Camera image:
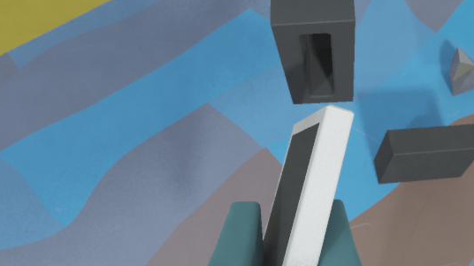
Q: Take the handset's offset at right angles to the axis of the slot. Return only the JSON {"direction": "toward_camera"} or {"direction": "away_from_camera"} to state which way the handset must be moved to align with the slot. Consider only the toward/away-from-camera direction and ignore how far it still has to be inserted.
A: {"direction": "away_from_camera"}

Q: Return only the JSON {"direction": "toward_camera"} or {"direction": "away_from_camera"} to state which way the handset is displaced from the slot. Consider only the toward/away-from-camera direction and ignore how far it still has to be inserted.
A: {"direction": "toward_camera"}

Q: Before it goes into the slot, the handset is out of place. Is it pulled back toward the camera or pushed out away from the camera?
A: Pulled back

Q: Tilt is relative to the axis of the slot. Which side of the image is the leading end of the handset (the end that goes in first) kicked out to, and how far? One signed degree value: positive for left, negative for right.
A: -17°

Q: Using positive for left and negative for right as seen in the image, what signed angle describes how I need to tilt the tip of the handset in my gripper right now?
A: 17°

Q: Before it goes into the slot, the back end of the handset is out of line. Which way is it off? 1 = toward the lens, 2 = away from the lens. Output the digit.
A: 2
